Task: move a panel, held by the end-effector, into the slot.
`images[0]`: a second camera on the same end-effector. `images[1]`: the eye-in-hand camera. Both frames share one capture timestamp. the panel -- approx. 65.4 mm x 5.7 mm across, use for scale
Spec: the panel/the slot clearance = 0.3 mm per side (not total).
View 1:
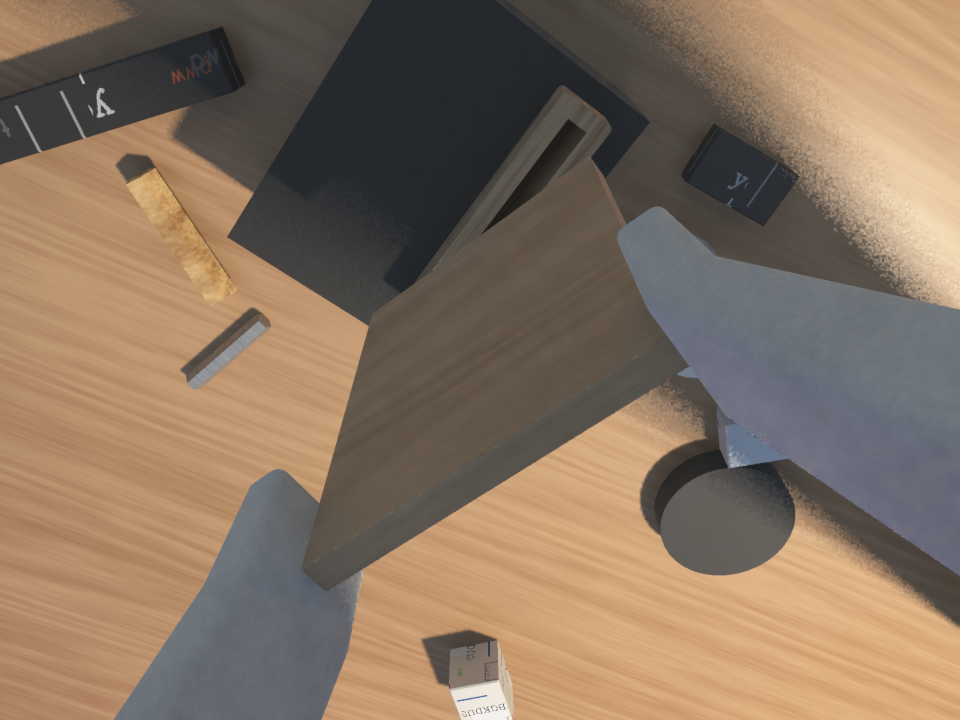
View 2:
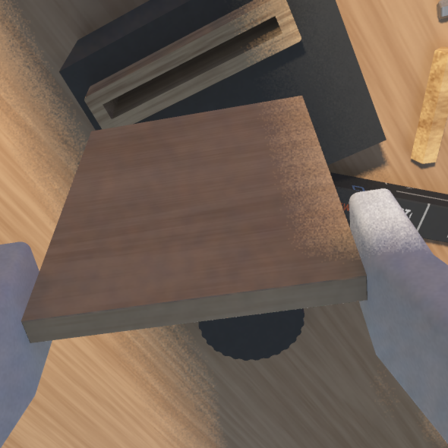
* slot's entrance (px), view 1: [502, 224]
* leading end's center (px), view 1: [483, 247]
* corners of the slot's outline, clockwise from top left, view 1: [568, 118], [586, 132], [443, 319], [425, 307]
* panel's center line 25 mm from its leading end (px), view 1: [483, 287]
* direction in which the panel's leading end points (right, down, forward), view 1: [0.00, -0.46, 0.89]
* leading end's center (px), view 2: [196, 122]
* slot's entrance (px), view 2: [189, 70]
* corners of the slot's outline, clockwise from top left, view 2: [102, 104], [275, 15], [282, 33], [111, 119]
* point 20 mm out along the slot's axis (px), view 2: [187, 90]
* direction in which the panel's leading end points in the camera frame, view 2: [0.03, -0.57, 0.82]
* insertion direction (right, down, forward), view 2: [0.03, -0.57, 0.82]
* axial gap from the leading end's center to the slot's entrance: 31 mm
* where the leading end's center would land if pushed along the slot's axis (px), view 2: [197, 88]
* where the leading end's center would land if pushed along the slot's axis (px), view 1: [482, 209]
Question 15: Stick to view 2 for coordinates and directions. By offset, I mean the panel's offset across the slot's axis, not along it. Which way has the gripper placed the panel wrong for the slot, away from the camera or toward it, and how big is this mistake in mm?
Away from the camera, 6 mm.
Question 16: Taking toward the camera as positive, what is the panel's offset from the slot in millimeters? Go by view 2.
-6 mm
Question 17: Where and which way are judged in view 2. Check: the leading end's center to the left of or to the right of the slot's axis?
right
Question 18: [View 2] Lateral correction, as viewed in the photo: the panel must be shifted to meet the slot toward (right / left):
Left
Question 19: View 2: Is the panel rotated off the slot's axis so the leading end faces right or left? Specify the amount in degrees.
0°
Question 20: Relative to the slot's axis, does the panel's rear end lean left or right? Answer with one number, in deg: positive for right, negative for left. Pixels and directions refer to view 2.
0
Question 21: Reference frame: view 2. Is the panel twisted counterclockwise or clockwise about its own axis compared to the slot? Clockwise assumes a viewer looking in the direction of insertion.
clockwise
